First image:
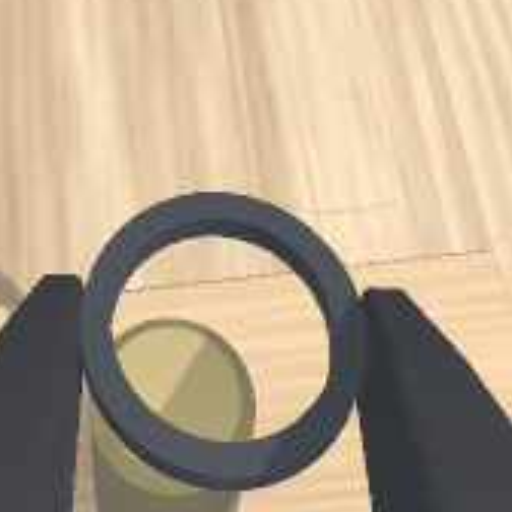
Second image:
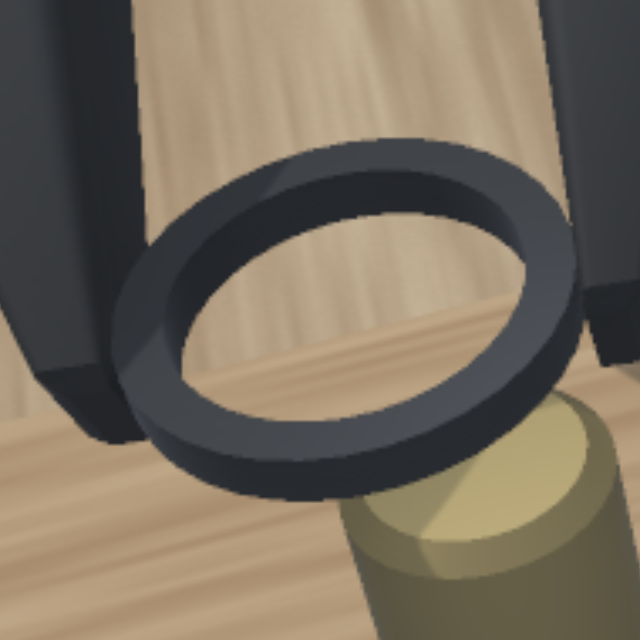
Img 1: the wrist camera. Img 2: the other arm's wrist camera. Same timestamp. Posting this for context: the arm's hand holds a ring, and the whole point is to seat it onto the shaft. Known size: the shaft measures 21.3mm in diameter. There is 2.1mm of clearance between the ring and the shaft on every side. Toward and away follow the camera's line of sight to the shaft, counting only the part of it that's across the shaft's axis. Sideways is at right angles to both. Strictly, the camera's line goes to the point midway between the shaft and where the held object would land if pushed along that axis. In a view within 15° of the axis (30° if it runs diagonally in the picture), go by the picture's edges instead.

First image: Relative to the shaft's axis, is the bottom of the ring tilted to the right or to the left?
left

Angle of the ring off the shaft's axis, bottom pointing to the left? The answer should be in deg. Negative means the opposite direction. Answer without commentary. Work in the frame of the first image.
2

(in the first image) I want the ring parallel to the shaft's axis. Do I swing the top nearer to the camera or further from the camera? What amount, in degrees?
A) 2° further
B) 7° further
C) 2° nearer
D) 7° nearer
C

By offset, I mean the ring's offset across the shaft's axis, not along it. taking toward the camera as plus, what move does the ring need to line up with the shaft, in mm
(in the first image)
+2 mm

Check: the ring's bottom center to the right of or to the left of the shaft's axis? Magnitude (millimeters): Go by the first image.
right, 5 mm

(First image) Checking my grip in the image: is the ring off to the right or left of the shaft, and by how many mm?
Right, 5 mm
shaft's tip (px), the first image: (171, 396)
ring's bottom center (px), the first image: (219, 339)
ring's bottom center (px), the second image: (361, 333)
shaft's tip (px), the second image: (474, 458)
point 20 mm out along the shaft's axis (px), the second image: (424, 268)
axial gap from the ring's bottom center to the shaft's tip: 16 mm
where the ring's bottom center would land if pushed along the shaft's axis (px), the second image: (404, 483)
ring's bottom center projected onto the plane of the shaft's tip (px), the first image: (214, 387)

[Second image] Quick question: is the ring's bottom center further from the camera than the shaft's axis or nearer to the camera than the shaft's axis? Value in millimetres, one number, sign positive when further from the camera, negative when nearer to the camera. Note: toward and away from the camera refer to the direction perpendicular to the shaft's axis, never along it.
-1

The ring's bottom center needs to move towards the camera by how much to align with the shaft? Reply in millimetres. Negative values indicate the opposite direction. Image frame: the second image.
-1

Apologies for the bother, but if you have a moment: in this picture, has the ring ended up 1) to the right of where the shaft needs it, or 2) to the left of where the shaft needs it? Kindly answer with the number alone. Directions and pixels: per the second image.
2

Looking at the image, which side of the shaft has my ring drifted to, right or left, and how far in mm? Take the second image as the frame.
Left, 5 mm
